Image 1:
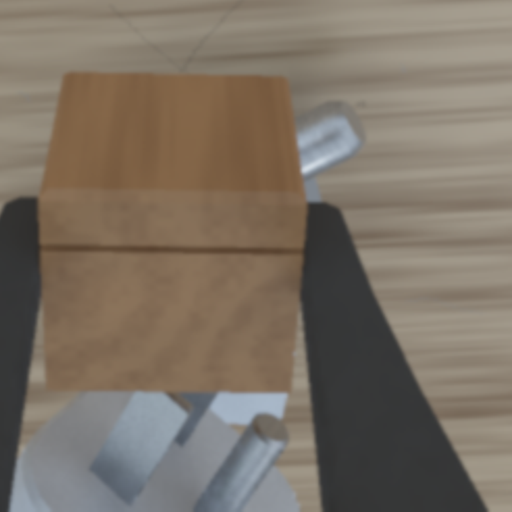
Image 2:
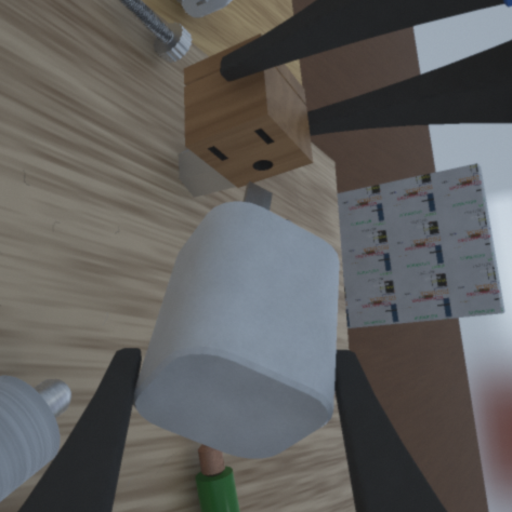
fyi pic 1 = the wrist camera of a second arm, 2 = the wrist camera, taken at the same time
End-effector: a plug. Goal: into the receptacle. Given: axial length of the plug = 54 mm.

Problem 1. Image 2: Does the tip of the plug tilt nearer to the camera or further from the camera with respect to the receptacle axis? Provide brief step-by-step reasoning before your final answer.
If it were straight, the plug would be seen about 63° from end-on
It's seen about 42° from end-on
Its tail end leans 63 - 42 = 21° nearer to the camera, so its tip points further from the camera
Answer: further

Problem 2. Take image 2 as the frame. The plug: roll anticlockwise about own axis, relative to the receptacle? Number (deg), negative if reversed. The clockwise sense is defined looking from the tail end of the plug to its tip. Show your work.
Across its tip, its midline runs from (235, 198) to (292, 228)
Matched to the receptacle, that would run from (248, 190) to (279, 236)
So it's rolled about 31° anticlockwise
Answer: 31

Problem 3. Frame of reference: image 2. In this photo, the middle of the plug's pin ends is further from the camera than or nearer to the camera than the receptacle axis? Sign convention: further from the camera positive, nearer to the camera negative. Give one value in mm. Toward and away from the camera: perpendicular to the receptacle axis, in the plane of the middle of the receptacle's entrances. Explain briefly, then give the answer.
Image 2: tip at (264, 214), receptacle at (251, 154)
Image 1: tip at (232, 392), receptacle at (170, 312)
Let g be the gap along the axis, d the offset away from image 2's camera, and s the offset to the right in image 2
s ≈ 2.1 mm
In image 2 it looks 14.6 mm out along the axis: 0.84 g + 0.54 d = 14.6
In image 1 it looks 7.2 mm across the axis (right is positive): 0.89 d + 0.45 s = 7.2
Solving: g = 12.9 mm, d = 7.0 mm
Answer: 7.0

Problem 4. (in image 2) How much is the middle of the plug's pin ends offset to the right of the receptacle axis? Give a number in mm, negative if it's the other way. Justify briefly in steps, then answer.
Tip at (264, 214), receptacle at (251, 154)
Gap along the axis ≈ 12.9 mm
Pushed straight in, it lands at (261, 169)
Its miss has a component of 8.5 px to the right
Scale that way ≈ 4.01 px/mm
Offset = 8.5 / 4.01 = 2.1 mm
Answer: 2.1
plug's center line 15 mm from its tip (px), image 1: (176, 478)
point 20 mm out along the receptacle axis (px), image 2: (256, 228)
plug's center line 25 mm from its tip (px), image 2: (250, 290)
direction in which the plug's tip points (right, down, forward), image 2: [0.14, -0.70, 0.71]
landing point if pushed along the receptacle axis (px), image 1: (236, 305)

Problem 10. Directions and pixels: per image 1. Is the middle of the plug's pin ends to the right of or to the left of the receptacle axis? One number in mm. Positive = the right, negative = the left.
7.2

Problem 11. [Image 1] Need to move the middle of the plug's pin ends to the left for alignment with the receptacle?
yes

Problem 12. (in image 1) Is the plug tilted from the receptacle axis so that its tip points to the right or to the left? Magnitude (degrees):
24 degrees right

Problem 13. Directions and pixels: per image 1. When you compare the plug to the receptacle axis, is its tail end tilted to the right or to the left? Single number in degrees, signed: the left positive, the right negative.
24
